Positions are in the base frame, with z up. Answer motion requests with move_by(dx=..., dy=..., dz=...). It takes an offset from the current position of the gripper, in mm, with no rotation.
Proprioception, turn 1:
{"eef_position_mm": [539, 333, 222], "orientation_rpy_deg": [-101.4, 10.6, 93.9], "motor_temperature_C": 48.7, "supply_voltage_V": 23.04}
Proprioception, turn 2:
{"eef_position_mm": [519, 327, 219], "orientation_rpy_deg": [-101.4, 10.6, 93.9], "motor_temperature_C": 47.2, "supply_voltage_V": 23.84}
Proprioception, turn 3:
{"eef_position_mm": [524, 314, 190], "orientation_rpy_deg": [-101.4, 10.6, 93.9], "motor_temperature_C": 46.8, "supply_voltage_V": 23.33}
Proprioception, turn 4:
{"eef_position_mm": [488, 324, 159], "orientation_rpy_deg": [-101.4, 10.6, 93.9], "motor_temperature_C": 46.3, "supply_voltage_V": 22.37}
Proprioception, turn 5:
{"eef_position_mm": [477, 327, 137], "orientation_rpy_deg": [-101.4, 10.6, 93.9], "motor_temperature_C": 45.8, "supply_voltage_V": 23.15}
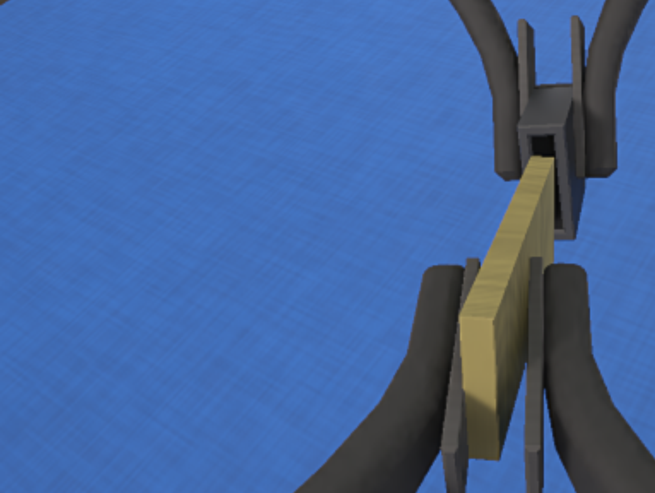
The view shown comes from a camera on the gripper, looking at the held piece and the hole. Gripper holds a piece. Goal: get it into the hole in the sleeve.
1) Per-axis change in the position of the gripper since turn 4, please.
[-11, 3, -22]
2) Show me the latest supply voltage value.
23.15 V
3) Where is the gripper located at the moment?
[477, 327, 137]
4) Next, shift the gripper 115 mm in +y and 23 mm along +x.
move_by(dx=23, dy=115, dz=0)
